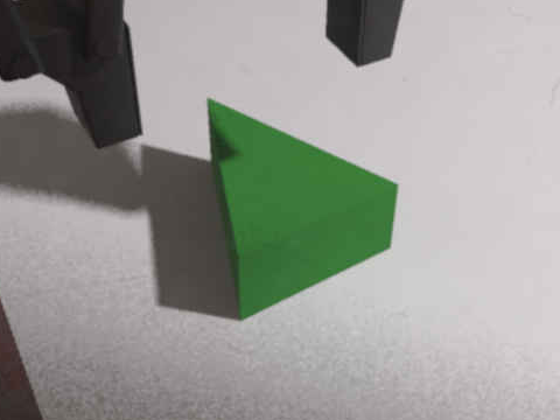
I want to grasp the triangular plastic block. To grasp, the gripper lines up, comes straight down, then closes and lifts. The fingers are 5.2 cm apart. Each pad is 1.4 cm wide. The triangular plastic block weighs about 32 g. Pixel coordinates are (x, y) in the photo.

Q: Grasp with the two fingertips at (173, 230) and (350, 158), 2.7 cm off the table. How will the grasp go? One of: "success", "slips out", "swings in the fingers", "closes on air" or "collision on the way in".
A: closes on air
